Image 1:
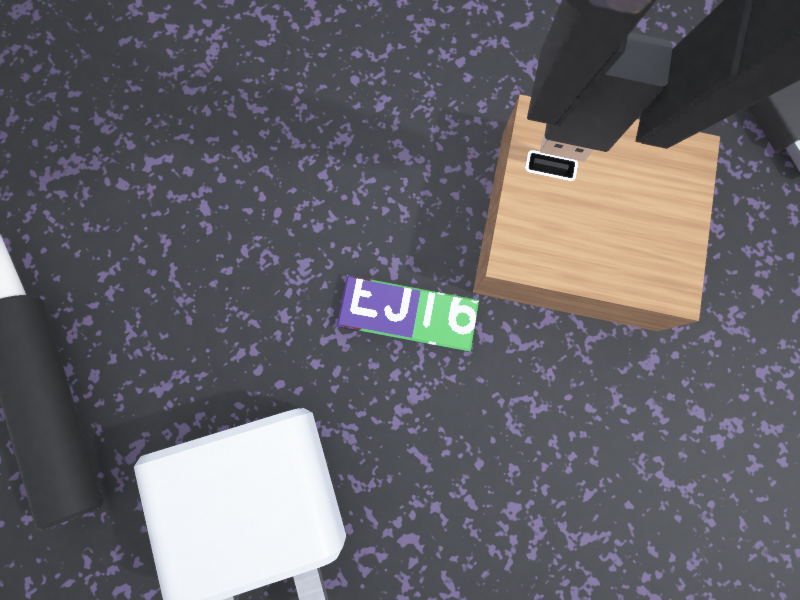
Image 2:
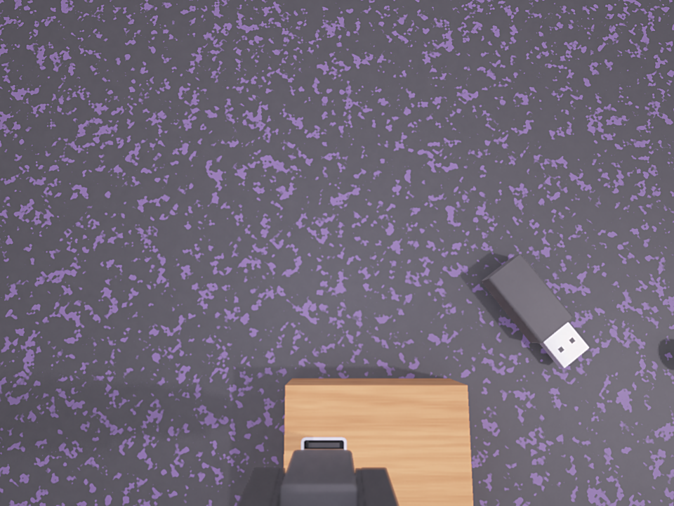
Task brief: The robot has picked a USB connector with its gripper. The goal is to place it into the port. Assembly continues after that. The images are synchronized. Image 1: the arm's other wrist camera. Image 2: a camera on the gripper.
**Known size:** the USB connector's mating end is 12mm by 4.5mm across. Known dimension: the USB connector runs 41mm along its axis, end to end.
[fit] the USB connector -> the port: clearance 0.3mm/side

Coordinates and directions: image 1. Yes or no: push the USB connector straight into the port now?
Yes. It's lined up and straight, so slide it straight in.
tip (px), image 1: [563, 149]
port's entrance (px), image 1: [551, 165]
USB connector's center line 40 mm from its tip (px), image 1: [627, 58]
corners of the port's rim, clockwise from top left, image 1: [530, 152], [575, 161], [572, 178], [527, 169]
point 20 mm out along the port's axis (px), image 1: [575, 131]
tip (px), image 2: [323, 457]
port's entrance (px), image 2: [323, 448]
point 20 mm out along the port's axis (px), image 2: [322, 466]
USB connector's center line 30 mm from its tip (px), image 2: [320, 492]
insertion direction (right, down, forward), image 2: [0.00, 0.18, 0.98]
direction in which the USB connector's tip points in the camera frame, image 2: [0.00, 0.18, 0.98]
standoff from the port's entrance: 10.2 mm
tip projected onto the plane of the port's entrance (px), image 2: [324, 448]
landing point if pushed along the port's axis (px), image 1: [552, 165]
